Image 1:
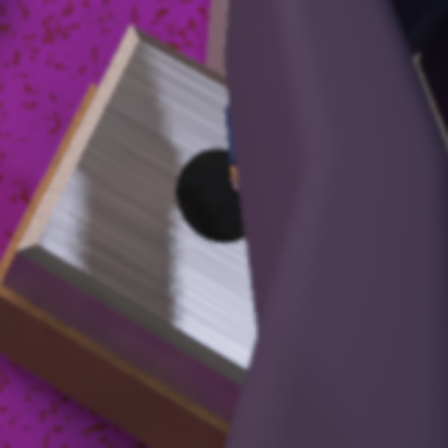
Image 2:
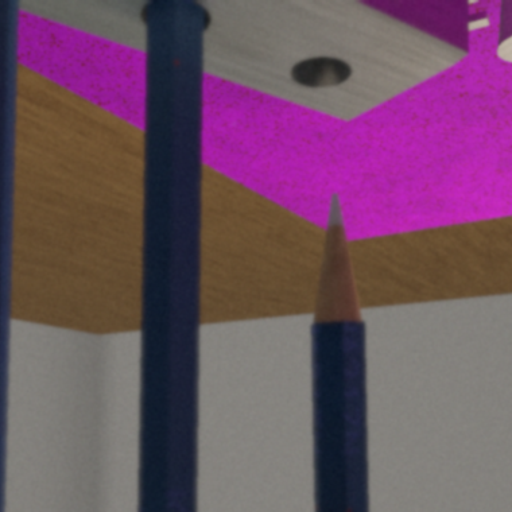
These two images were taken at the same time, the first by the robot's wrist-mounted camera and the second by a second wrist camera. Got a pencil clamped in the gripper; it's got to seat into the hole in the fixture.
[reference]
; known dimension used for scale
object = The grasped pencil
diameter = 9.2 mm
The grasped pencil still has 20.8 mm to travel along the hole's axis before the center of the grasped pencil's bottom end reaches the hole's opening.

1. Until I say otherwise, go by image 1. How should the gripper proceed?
Swing the pencil's rear end 2° right and 3° down in the image, pivoting on its leading end. Shift the pencil 2 mm right and 2 mm up in the image. Then slide it straight in.
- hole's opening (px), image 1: [220, 195]
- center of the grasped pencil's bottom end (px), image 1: [238, 185]
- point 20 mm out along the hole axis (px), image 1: [255, 167]
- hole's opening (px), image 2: [320, 72]
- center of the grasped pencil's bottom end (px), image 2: [334, 193]
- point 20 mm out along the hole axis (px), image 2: [320, 192]
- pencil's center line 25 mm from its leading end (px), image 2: [338, 349]
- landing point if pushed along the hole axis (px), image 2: [335, 67]
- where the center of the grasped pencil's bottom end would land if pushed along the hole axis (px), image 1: [203, 212]

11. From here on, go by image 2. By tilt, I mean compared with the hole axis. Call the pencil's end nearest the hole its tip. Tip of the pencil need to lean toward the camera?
No

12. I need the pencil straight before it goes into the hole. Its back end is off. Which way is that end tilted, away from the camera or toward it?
Away from the camera.
